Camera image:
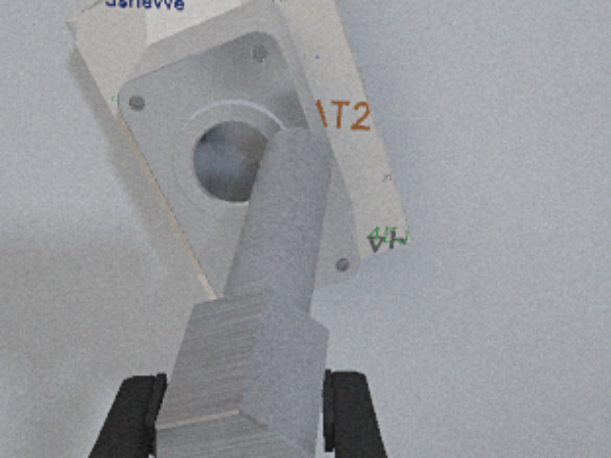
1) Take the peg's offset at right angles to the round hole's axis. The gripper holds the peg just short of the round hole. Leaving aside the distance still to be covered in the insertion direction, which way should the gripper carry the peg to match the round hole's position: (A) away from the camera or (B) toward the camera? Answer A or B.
A
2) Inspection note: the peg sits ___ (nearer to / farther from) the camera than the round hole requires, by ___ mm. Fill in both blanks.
Nearer to, 8 mm
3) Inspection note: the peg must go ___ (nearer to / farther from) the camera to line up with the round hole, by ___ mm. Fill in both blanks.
Farther from, 8 mm
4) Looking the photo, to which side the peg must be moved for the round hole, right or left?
Left
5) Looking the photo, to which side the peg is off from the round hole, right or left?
Right
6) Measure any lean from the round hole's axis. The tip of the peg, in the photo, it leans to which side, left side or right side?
right
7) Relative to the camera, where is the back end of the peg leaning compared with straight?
Away from the camera
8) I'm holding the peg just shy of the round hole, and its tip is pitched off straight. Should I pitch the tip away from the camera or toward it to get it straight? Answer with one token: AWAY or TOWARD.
AWAY
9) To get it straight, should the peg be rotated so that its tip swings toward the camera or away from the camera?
Away from the camera
